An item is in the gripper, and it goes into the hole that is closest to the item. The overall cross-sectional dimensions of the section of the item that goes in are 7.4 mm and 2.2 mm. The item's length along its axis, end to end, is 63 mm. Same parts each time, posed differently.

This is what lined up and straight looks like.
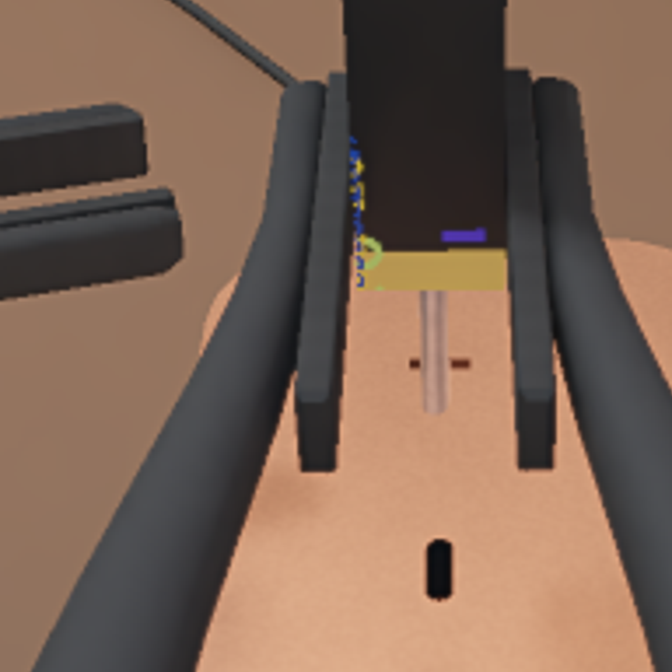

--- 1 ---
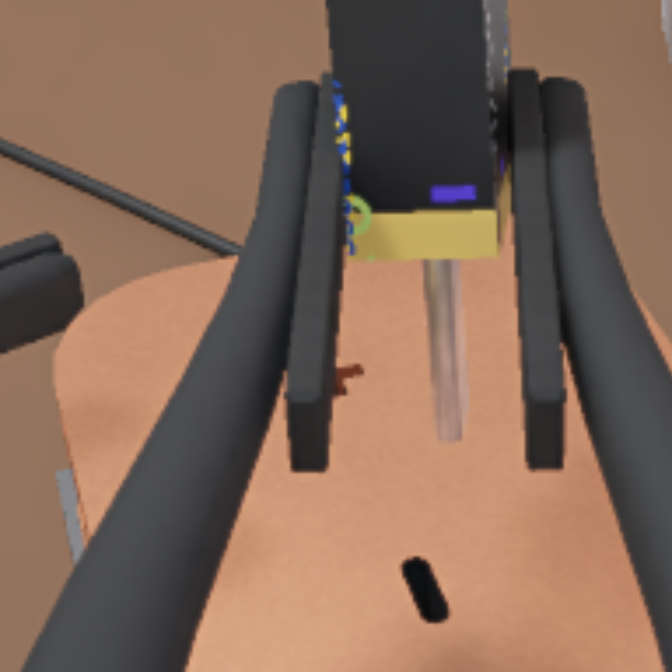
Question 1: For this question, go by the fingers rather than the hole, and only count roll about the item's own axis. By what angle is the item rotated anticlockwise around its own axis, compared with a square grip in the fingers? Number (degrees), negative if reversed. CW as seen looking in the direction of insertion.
-6
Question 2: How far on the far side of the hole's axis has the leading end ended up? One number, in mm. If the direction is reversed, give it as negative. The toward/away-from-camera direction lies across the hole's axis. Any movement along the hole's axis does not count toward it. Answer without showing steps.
4
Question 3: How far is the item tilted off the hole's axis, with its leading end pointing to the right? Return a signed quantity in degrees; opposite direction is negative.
3
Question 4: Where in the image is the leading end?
[452, 423]
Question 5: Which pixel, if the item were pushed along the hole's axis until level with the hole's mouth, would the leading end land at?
[454, 557]
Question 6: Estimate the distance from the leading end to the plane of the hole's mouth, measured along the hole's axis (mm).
15 mm
